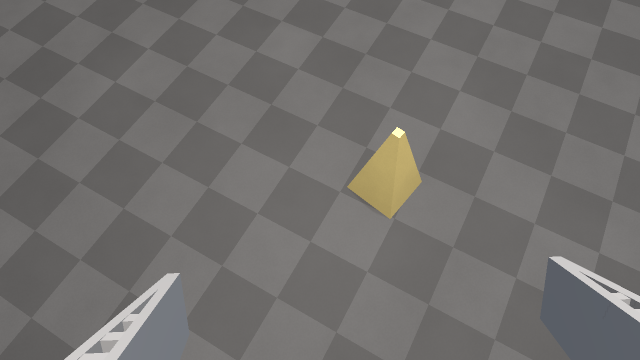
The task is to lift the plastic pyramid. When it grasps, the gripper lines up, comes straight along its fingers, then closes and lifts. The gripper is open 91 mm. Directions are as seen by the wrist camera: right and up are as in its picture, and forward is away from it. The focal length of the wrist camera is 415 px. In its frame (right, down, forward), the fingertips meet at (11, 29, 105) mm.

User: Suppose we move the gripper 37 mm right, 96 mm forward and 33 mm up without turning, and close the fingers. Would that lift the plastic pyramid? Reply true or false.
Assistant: false

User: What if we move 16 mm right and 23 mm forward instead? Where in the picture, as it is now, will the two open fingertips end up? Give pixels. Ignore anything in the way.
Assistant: (260, 281) and (553, 268)

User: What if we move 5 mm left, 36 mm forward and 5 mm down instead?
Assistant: (205, 286) and (473, 274)

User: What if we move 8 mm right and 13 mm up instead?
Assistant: (217, 252) and (576, 236)

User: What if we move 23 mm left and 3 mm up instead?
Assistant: (92, 292) and (451, 276)
